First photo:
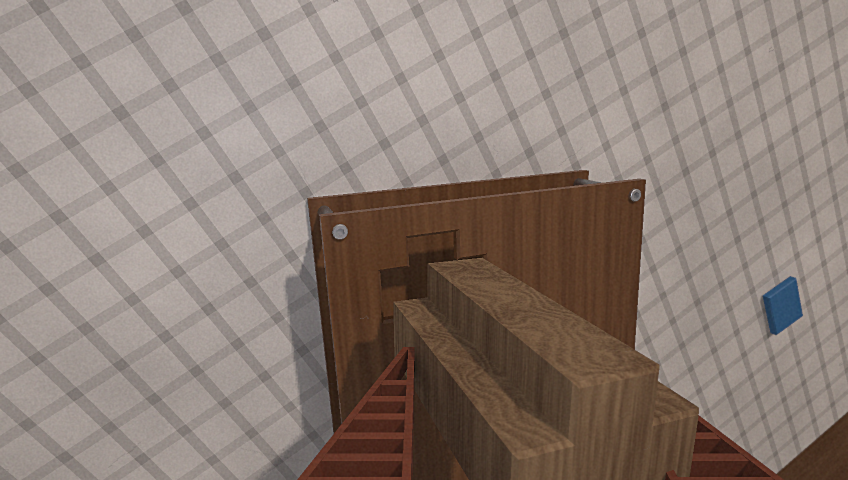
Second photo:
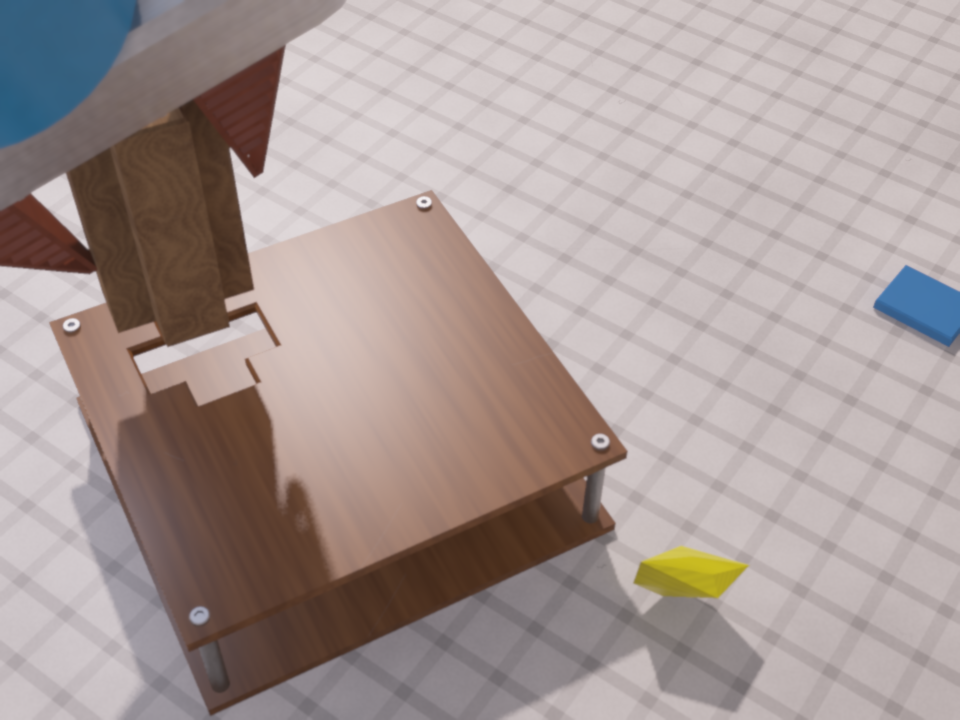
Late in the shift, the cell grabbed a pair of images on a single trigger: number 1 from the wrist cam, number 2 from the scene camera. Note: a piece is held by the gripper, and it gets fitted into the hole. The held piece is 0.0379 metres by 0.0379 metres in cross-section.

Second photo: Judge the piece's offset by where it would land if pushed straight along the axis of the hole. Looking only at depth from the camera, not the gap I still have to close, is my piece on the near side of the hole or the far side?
It's on the near side.
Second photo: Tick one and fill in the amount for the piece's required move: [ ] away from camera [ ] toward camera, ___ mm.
Away from camera, 2 mm
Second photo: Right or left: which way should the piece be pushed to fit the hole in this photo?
It should be pushed to the right.
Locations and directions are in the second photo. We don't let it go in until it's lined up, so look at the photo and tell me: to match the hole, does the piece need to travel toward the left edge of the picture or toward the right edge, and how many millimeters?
Toward the right edge, 3 mm
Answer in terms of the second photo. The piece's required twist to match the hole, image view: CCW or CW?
CCW
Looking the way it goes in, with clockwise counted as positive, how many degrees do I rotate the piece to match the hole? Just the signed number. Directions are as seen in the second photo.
-3
